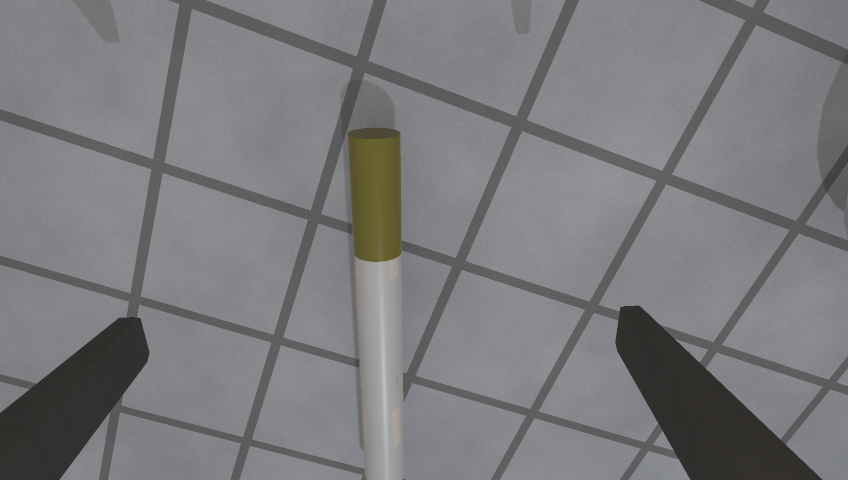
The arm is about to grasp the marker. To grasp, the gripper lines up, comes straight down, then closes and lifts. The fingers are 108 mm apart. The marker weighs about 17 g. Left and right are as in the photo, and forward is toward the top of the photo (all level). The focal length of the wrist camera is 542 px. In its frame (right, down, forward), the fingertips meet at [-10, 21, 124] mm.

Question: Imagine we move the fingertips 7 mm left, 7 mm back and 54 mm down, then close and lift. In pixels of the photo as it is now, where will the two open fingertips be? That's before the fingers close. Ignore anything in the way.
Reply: [203, 260] and [536, 253]

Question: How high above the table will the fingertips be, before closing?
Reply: 15 mm

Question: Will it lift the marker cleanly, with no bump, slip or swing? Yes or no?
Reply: No
